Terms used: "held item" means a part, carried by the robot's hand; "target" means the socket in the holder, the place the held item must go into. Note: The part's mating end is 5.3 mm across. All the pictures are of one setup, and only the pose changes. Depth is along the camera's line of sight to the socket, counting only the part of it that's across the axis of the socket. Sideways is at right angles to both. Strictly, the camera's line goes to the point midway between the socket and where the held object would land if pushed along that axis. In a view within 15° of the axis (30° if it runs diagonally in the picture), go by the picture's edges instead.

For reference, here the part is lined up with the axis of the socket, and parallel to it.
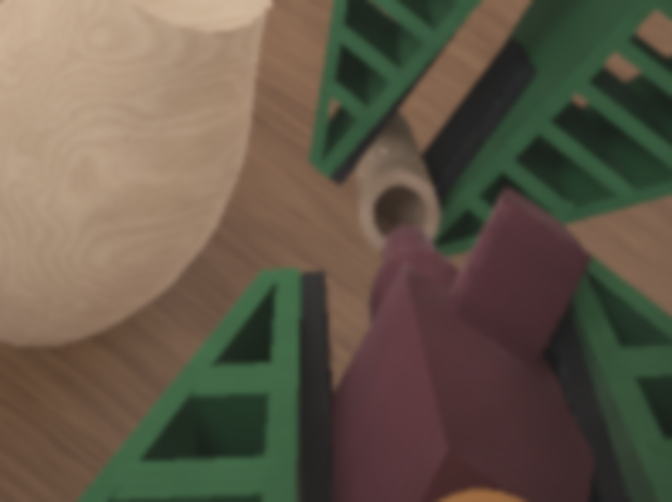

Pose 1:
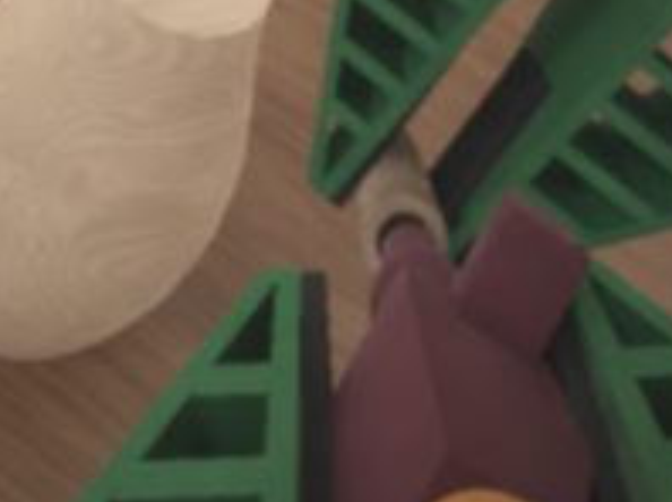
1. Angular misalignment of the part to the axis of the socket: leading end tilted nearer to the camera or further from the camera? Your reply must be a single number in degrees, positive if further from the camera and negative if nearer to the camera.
0

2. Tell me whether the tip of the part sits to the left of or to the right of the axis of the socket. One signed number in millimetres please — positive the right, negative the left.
0.1

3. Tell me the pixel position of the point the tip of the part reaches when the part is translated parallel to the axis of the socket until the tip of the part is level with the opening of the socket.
[405, 241]

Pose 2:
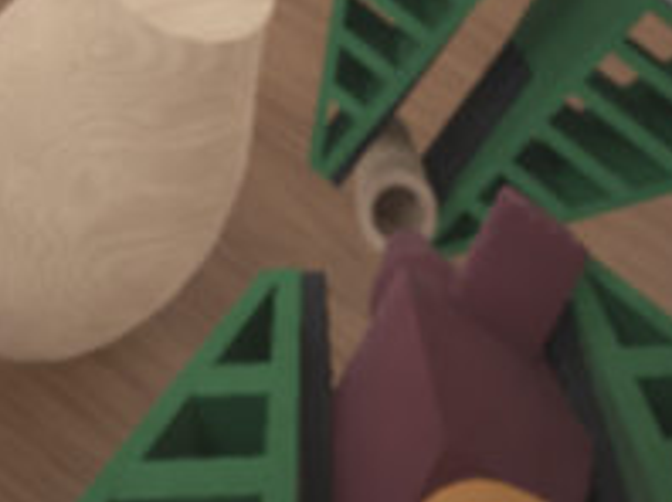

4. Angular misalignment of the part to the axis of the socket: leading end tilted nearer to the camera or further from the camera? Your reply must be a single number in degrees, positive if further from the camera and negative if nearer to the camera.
0

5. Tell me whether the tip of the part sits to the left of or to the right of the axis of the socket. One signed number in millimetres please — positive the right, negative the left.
0.1

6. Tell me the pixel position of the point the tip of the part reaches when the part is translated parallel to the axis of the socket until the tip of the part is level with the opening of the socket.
[398, 215]

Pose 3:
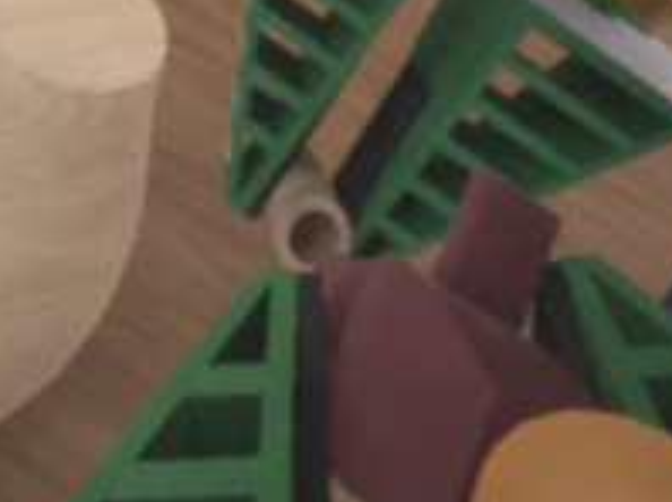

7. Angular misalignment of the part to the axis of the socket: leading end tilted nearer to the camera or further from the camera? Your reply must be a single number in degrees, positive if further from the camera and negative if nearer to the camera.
0

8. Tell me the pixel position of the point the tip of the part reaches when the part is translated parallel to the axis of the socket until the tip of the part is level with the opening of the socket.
[311, 220]
